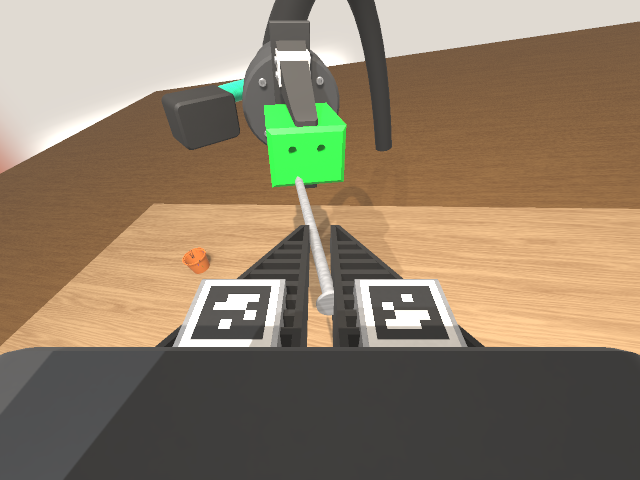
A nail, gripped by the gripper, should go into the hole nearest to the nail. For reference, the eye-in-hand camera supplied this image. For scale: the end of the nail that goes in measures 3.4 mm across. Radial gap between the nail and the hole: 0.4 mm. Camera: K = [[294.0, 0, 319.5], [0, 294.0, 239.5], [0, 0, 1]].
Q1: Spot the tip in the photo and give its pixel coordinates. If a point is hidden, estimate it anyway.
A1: [297, 176]
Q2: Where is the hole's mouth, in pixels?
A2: [292, 150]
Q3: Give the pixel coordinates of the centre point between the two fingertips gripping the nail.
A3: [319, 235]
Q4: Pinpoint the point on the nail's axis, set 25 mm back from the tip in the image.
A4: [304, 203]
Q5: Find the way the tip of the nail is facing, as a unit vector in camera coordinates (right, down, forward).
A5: [-0.17, -0.58, 0.80]
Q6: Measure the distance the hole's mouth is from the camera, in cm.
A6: 15.2 cm
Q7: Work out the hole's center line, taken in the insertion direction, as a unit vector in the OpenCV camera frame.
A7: [-0.17, -0.58, 0.80]
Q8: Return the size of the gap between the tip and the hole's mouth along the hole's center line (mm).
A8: 21
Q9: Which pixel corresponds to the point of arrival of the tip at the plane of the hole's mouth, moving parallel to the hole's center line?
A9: [292, 159]
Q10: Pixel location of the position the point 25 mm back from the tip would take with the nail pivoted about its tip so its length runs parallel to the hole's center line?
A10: [304, 203]
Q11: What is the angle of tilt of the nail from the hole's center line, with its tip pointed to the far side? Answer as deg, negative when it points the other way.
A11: 0
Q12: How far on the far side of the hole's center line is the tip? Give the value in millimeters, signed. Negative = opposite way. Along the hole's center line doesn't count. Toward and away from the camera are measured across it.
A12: 4
